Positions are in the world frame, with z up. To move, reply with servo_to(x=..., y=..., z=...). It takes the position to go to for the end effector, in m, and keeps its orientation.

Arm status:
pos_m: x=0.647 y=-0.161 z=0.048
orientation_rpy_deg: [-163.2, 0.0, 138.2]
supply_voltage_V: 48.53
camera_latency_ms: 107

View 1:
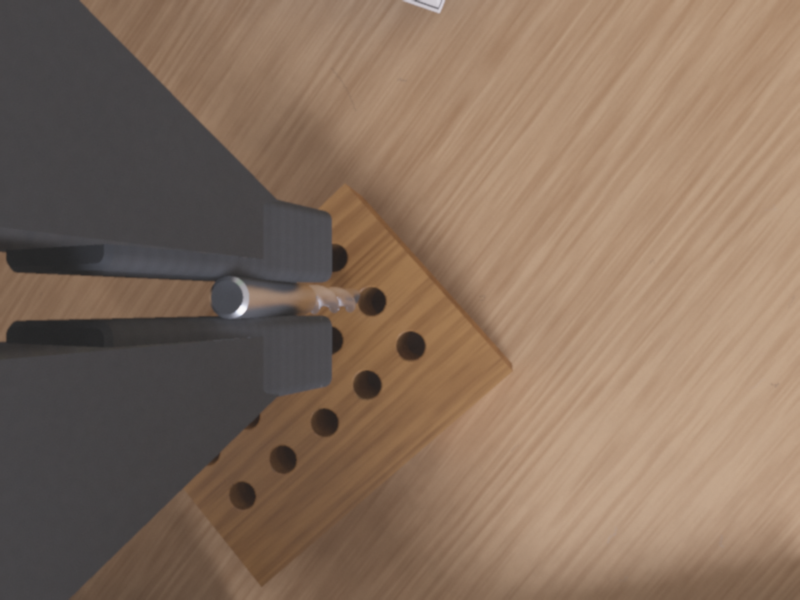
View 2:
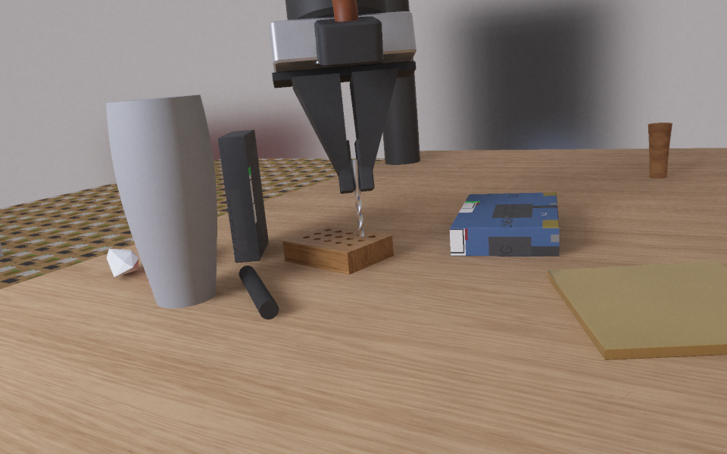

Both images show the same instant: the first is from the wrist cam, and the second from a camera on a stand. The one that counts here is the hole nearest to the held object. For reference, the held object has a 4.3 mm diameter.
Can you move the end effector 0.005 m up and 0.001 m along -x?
servo_to(x=0.646, y=-0.161, z=0.053)

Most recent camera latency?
107 ms
